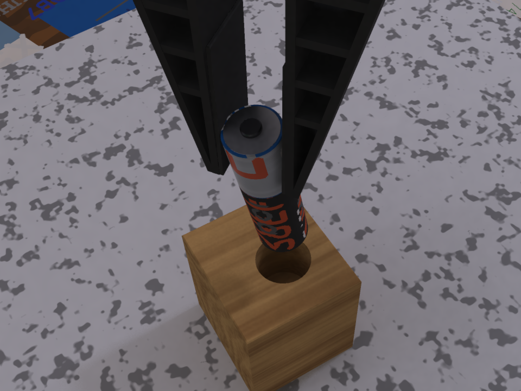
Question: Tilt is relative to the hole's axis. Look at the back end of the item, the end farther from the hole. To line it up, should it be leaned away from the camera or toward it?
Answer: Away
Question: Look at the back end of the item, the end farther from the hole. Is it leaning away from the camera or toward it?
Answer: Toward it
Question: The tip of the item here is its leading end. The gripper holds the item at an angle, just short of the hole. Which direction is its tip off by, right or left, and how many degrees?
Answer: Right, 7 degrees
